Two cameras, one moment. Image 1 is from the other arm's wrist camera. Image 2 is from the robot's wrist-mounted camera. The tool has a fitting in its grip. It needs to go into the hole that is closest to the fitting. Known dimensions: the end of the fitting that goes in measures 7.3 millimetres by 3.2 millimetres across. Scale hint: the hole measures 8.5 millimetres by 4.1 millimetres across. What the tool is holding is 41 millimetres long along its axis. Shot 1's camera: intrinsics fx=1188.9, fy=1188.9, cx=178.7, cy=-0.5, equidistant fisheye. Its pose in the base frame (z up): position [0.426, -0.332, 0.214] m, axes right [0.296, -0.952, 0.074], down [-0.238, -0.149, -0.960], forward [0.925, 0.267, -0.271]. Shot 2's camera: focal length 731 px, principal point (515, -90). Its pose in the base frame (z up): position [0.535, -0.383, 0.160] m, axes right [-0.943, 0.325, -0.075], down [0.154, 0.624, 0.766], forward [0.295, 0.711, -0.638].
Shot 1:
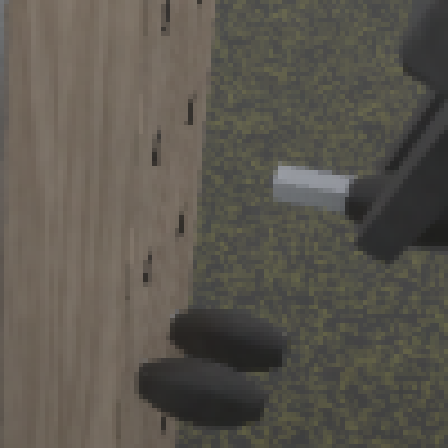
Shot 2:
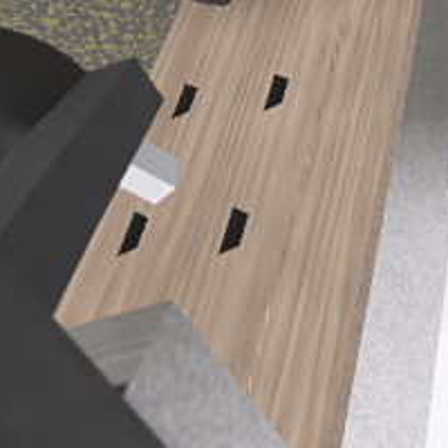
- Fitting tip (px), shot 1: (276, 184)
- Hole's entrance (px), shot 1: (156, 149)
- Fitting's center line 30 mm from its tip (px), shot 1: (435, 213)
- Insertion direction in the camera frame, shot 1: [-0.95, -0.15, 0.27]
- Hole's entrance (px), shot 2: (234, 230)
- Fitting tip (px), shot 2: (168, 177)
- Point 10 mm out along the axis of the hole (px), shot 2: (199, 211)
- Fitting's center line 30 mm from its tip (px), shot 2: (6, 89)
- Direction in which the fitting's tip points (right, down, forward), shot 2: [0.32, 0.62, 0.71]
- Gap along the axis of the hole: 25 mm
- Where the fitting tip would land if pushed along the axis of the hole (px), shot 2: (262, 229)
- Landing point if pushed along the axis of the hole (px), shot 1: (146, 159)
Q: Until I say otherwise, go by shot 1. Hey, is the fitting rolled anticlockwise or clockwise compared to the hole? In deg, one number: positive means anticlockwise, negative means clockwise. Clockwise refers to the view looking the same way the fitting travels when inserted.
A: 19.5
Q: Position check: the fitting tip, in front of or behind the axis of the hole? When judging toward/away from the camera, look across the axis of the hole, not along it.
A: In front
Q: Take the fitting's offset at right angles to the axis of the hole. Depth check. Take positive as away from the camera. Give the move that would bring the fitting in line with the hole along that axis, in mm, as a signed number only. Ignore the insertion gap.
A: +5
